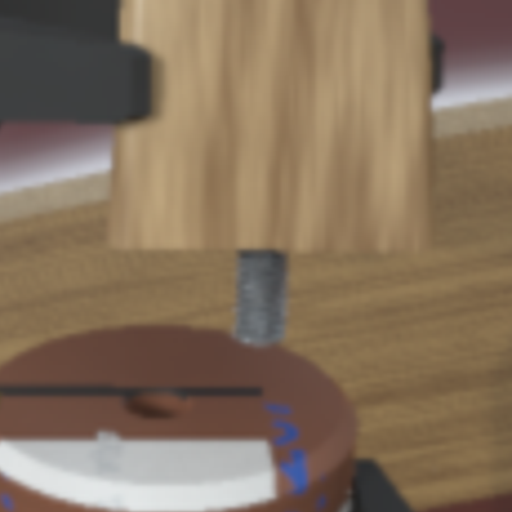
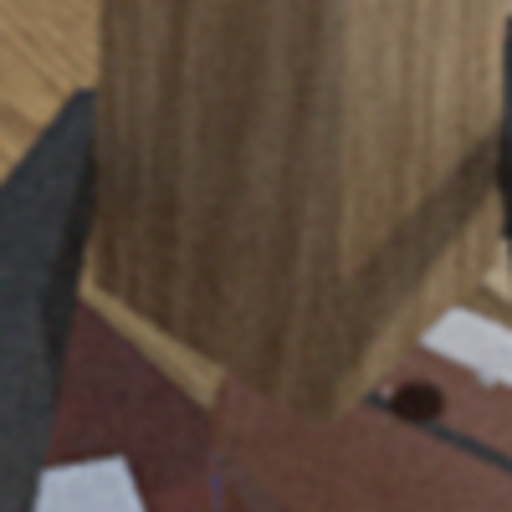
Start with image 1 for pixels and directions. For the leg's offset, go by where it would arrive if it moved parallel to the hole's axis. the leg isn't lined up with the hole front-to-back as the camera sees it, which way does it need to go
forward, toward the camera

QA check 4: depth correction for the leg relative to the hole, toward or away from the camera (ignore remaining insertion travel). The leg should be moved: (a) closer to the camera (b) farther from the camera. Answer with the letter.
a

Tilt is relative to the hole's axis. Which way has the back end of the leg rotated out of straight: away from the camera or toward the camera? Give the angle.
Away from the camera, 3°

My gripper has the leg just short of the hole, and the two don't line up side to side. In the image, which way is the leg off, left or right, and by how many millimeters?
Right, 11 mm
